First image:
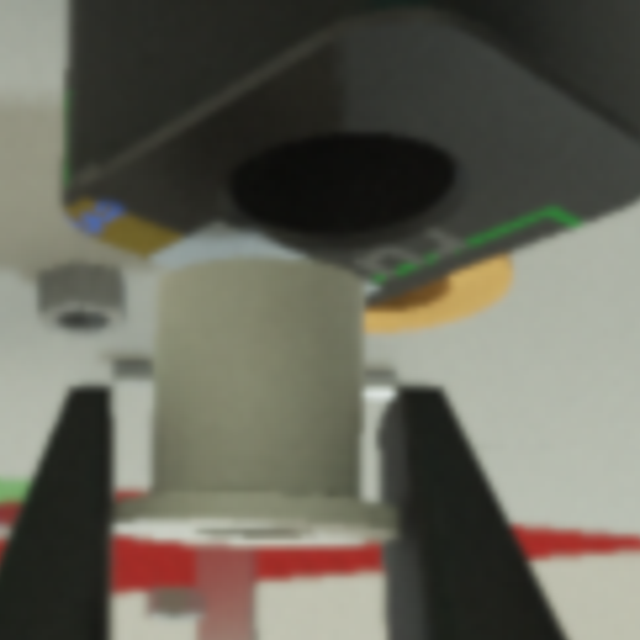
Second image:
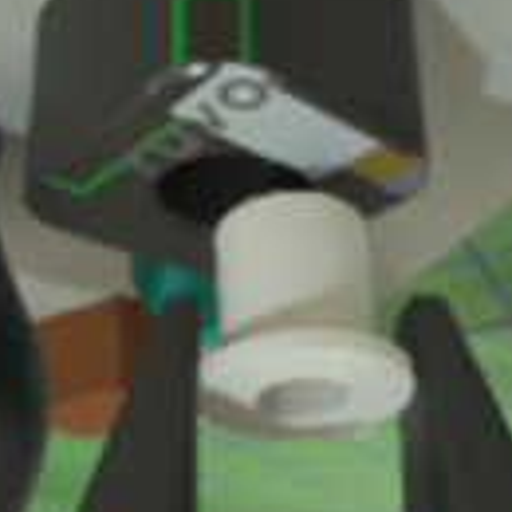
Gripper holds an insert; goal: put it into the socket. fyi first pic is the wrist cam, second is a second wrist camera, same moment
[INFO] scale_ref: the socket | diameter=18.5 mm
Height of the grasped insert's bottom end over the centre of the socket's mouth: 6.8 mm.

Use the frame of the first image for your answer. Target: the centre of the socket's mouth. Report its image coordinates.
[341, 197]
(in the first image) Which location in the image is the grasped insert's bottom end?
[259, 288]
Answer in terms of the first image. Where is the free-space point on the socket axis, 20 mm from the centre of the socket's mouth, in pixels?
[351, 429]
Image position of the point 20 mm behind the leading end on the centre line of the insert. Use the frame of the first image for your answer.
[254, 528]
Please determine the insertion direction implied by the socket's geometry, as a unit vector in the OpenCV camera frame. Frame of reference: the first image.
[0.01, -0.96, 0.28]
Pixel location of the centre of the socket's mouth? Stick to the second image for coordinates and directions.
[231, 199]
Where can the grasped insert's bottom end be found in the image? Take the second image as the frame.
[289, 237]
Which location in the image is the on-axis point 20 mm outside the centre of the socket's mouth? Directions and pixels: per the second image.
[233, 354]
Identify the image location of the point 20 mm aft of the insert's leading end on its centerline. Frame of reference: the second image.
[302, 394]
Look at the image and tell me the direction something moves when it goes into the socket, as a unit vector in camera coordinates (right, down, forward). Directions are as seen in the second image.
[-0.01, -0.94, 0.35]
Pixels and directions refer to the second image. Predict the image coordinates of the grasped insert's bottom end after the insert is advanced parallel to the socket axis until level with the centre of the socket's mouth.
[287, 186]
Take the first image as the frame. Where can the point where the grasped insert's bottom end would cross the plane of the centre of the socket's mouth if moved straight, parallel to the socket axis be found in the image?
[258, 214]
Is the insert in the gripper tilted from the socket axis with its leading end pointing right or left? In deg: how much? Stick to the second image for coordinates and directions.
Left, 1.9°
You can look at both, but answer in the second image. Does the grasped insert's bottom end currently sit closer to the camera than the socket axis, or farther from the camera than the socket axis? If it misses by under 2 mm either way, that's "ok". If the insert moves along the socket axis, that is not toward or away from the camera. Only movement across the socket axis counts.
Closer
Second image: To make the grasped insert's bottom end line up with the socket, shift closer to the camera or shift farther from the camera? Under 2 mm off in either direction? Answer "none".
Farther
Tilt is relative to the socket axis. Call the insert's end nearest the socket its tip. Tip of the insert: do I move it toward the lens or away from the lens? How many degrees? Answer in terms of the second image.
Toward the lens, 7.4°
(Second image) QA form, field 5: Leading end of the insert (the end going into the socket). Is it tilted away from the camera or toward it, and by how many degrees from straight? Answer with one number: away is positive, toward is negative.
7.4°
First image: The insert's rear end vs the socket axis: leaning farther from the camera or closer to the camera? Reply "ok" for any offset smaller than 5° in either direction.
Farther
